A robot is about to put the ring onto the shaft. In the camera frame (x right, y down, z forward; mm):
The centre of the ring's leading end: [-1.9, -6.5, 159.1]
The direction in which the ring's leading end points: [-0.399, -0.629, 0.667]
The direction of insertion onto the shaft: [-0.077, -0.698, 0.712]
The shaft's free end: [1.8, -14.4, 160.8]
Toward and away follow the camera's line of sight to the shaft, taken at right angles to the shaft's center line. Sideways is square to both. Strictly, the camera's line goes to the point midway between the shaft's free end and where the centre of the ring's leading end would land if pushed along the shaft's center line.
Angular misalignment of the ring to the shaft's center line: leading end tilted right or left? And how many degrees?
Left, 19°

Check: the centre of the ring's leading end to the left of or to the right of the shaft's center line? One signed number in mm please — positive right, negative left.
-4.6

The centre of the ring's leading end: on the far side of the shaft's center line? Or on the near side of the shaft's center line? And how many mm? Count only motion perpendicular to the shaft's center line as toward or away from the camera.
Far side, 4.0 mm
